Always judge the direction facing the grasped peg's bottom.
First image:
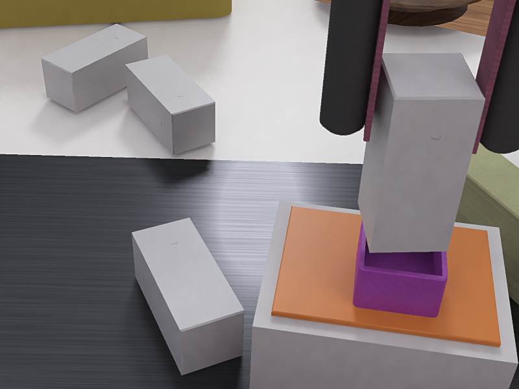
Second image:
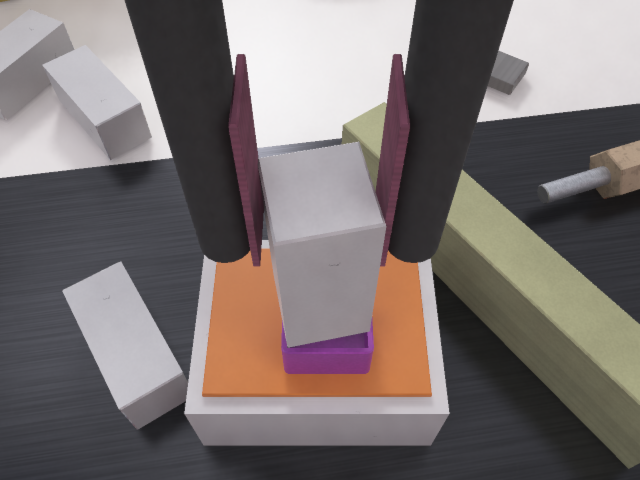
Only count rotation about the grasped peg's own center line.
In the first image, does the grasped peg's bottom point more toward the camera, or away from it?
away
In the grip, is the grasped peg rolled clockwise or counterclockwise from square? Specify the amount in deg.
clockwise, 12 degrees
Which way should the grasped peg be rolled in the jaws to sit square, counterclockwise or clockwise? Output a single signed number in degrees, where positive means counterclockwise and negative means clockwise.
12
